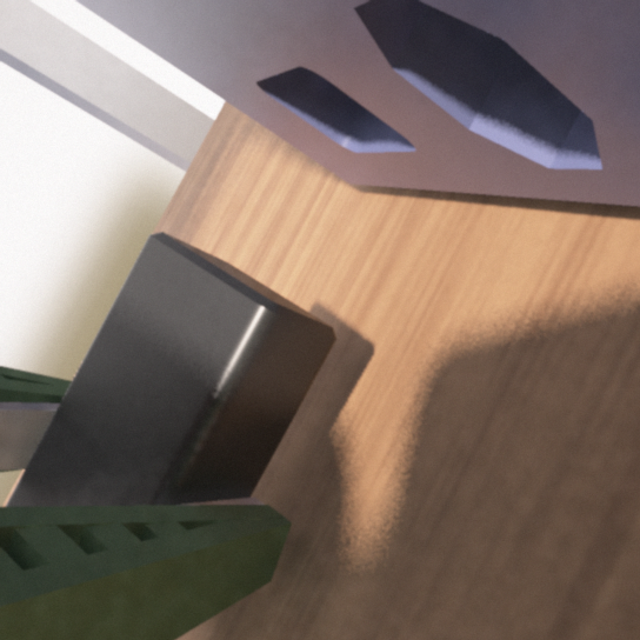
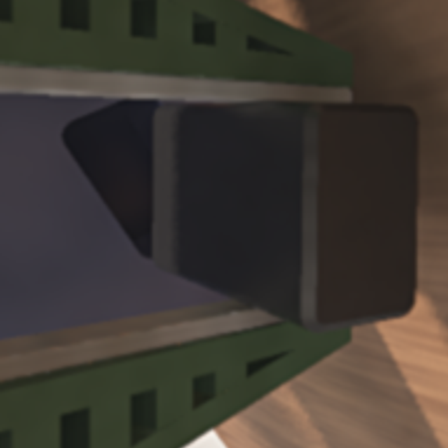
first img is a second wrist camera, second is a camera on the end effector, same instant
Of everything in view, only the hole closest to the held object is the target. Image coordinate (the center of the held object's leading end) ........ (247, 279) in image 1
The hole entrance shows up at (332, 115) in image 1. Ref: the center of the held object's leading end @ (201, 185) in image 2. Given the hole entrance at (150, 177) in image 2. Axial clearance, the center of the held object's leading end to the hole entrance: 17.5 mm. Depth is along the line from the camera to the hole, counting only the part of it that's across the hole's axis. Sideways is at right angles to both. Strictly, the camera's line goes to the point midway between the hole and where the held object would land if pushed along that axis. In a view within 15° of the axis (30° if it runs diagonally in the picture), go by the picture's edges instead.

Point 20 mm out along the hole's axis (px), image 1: (228, 299)
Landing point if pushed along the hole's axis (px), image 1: (336, 121)
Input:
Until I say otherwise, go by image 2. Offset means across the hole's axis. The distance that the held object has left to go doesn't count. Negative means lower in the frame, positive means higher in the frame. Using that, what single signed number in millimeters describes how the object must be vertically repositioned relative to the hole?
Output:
+1 mm
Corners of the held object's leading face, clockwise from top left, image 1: (158, 229), (227, 262), (336, 329), (272, 301)
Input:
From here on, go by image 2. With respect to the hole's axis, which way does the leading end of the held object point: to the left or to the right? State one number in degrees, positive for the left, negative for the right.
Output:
3
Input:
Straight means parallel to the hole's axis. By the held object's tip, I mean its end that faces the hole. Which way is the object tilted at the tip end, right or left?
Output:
Left
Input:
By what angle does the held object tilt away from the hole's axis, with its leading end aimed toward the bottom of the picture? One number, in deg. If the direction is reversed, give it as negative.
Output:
-2
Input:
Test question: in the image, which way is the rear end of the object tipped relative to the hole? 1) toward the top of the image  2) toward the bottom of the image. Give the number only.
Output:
2
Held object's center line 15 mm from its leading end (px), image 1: (174, 415)
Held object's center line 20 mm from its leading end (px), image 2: (271, 198)
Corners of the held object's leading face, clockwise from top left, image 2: (159, 109), (242, 112), (240, 255), (158, 264)
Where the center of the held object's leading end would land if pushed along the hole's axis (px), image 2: (162, 181)
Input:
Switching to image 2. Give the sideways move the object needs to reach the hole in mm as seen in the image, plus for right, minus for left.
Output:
-1 mm
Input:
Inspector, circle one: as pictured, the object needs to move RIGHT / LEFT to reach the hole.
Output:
Left
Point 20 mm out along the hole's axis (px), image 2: (194, 180)
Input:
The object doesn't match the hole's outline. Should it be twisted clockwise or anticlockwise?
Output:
anticlockwise
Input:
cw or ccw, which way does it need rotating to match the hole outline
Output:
ccw
